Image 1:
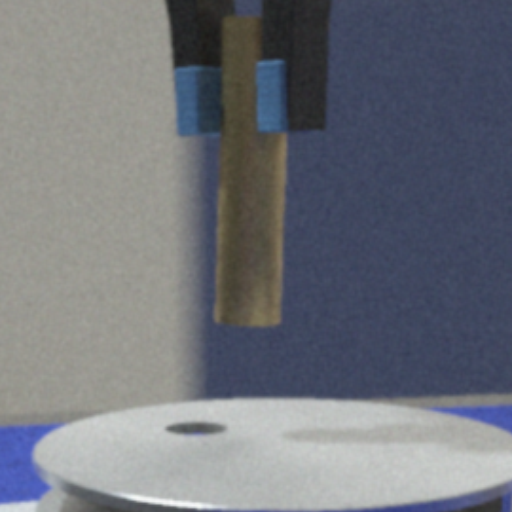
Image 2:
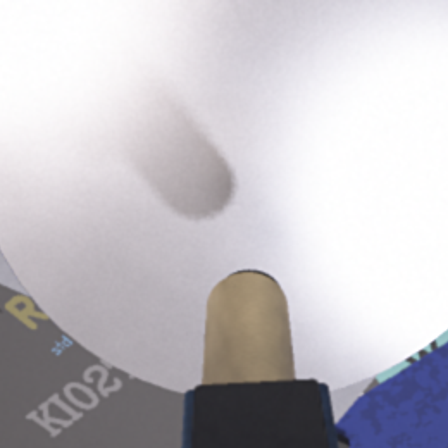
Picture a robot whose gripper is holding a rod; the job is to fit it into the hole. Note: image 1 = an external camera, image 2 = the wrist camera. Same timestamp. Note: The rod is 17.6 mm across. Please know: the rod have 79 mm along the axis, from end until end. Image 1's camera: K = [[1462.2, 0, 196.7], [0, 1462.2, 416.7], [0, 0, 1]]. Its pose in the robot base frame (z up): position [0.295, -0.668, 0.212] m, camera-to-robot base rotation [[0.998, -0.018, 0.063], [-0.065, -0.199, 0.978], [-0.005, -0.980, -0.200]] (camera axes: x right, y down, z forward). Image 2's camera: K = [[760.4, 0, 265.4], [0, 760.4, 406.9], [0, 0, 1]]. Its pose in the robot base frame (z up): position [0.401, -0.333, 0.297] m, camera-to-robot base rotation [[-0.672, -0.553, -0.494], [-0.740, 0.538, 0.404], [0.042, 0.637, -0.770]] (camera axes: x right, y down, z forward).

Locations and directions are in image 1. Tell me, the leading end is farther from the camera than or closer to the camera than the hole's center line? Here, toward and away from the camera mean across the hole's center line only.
Closer
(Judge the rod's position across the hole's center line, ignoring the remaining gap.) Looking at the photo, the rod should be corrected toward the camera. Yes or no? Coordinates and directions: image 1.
No
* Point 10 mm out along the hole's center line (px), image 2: x=250, y=320
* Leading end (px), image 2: x=247, y=309
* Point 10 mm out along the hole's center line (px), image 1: x=196, y=393
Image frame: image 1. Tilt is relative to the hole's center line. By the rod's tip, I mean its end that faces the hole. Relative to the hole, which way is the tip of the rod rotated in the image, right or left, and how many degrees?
Left, 2 degrees
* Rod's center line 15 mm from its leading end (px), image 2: x=248, y=347
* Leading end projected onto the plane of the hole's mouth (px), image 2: x=244, y=240
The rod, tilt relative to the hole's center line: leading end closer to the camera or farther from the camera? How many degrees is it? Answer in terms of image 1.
0°
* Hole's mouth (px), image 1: x=196, y=428
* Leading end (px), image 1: x=247, y=321
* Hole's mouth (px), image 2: x=249, y=299
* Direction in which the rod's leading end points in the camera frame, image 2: [-0.03, -0.62, 0.79]
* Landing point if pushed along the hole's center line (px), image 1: x=247, y=435
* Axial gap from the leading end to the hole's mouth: 31.7 mm
